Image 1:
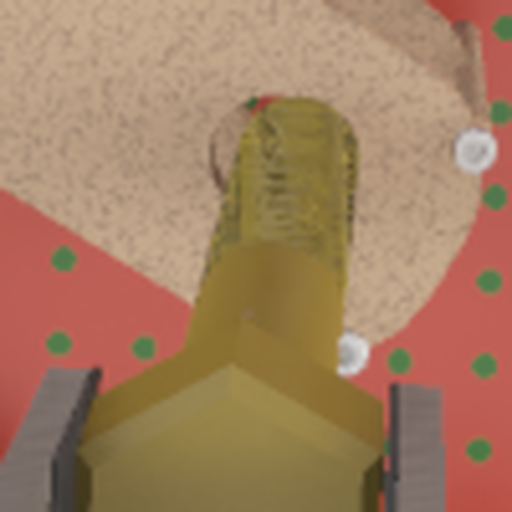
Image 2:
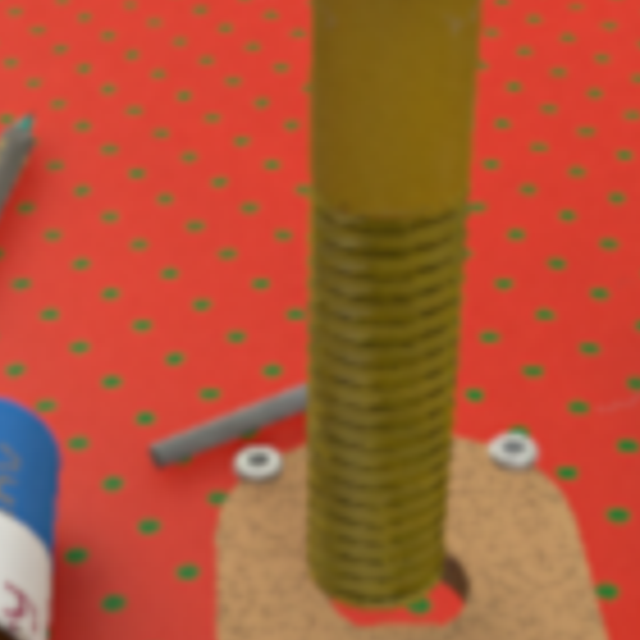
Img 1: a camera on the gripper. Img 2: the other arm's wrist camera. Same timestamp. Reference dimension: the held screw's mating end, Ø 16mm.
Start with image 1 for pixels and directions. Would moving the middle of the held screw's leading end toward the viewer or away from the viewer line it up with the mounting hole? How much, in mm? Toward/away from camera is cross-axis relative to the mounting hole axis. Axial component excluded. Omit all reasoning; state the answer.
1.3 mm away
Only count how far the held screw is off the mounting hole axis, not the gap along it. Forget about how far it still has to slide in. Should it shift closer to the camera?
No
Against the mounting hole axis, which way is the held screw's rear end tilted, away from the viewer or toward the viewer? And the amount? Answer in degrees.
1° away
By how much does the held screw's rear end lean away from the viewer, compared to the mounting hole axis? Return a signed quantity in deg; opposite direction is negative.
1
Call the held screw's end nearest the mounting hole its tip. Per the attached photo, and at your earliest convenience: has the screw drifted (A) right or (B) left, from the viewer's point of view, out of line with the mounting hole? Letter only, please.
A
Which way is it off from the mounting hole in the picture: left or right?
Right
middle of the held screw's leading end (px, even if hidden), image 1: [298, 153]
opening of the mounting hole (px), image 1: [272, 157]
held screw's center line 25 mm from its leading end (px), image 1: [285, 225]
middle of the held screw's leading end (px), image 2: [374, 567]
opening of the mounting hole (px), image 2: [397, 584]
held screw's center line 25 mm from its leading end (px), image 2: [381, 388]
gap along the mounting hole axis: 0.3 mm
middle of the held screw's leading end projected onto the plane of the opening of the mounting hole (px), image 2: [374, 569]
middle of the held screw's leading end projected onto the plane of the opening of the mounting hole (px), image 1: [299, 152]
